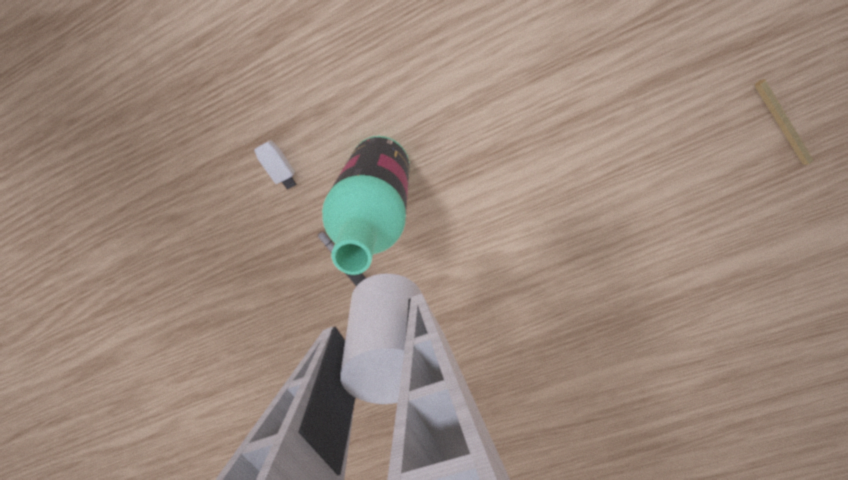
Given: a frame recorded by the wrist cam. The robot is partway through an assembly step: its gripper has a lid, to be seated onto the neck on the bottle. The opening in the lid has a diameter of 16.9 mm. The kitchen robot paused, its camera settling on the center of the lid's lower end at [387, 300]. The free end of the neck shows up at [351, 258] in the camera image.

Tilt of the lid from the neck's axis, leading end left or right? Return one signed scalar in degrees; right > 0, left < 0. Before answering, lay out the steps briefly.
Leading end at [387, 300]
20 mm back along its center line: [386, 357]
If it were straight, that would be at [381, 352]
The difference has a component of 6.4 px right
At about 4.15 px/mm, that's 6.4 / 4.15 = 1.5 mm
Its rear end leans asin(1.5 / 20) = 4° that way, so its leading end points left
Answer: -4
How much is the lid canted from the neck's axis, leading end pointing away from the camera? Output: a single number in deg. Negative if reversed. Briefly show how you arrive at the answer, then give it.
Leading end at [387, 300]
20 mm back along its center line: [386, 357]
If it were straight, that would be at [381, 352]
The difference has a component of 5.4 px farther from the camera
At about 3.1 px/mm, that's 5.4 / 3.1 = 1.7 mm
Its rear end leans asin(1.7 / 20) = 5° that way, so its leading end points closer to the camera
Answer: -5
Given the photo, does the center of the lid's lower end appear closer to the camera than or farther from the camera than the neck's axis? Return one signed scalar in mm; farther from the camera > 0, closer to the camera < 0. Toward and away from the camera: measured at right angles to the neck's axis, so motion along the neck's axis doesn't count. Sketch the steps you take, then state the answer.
Leading end at [387, 300], neck at [351, 258]
Gap along the axis ≈ 38.2 mm
Pushed straight on, it lands at [395, 238]
Its miss has a component of 28.2 px closer to the camera
Scale that way ≈ 2.28 px/mm
Offset = 28.2 / 2.28 = 12.4 mm
Answer: -12.4
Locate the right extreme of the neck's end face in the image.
[371, 262]
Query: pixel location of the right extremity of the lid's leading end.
[421, 305]
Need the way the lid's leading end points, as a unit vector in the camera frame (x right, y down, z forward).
[-0.06, -0.56, 0.83]
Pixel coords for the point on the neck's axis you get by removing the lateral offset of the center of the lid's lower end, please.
[331, 324]
